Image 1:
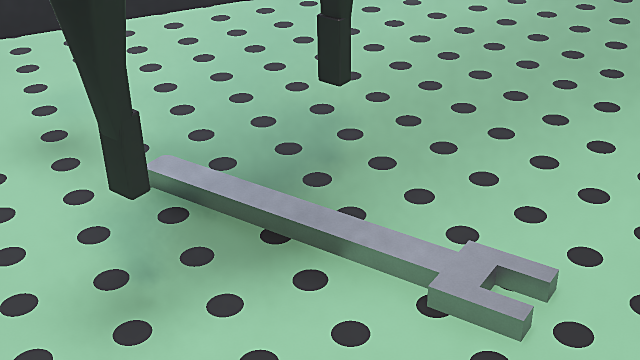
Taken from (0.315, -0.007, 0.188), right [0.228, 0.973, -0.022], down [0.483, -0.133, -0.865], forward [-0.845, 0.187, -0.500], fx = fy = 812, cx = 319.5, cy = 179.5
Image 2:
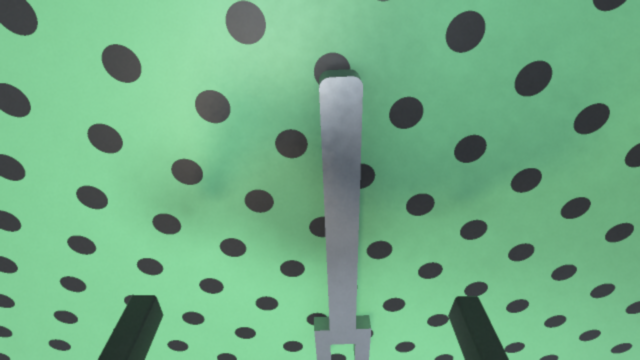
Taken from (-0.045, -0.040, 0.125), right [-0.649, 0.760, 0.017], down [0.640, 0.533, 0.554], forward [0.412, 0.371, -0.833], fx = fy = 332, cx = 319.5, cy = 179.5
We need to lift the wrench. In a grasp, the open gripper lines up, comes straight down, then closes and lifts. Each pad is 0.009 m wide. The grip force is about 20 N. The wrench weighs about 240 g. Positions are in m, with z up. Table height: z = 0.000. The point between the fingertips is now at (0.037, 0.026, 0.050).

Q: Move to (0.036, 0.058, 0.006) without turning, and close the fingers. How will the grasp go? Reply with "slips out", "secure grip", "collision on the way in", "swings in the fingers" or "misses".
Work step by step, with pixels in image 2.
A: Open fingertips: (254, 253) and (460, 254)
Their height above the table: 0.006 m
Way in: clear.
The fingers overlap it by 0.003 m from their tips.
Width at the pads: 0.015 m
Once gripped, the pads press on it head-on.
Weight: about 240 g
Center of mass: (341, 267), 0.012 m horizontally from the middle of where it's gripped
The pads can hold that.
Answer: secure grip
